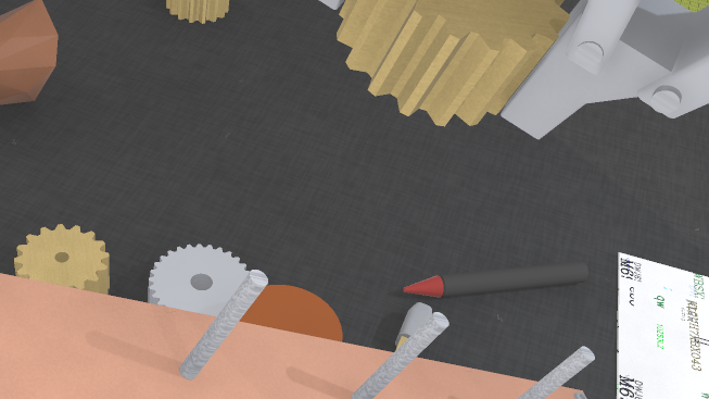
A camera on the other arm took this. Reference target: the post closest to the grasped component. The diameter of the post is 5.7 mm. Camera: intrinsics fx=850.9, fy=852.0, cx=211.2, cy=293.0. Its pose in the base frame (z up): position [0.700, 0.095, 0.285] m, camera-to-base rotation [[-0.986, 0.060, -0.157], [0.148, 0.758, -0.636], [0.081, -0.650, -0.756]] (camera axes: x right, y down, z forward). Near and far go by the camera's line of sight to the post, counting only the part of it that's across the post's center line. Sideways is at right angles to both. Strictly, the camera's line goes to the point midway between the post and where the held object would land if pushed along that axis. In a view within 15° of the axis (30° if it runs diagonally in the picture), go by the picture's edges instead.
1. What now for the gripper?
Swing the grasped component's back end 4.0° right and 18.1° to the far side, pivoting on its leading end. Move the grasped component 0.6 mm right and 2.3 mm to the far side. Then slide it straight on.

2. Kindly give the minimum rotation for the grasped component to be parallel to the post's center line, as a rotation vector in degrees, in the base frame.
[11, -14, 5]

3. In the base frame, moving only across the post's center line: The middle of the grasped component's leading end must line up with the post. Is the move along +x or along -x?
-x

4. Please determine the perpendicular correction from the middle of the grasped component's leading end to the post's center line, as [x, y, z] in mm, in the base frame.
[-1.7, -1.5, -0.7]

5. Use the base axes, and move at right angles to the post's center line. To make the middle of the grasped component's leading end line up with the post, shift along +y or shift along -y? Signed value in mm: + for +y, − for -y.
-1.5
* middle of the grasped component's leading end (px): [425, 52]
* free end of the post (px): [259, 277]
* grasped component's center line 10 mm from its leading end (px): [448, 15]
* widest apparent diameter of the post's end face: 21 px
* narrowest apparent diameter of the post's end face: 13 px
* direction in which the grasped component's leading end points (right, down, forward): [-0.24, 0.48, 0.84]
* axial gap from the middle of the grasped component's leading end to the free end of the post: 74.3 mm
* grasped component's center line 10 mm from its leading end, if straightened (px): [455, 11]
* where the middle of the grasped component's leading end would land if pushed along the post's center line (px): [254, 280]
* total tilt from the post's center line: 18.6°
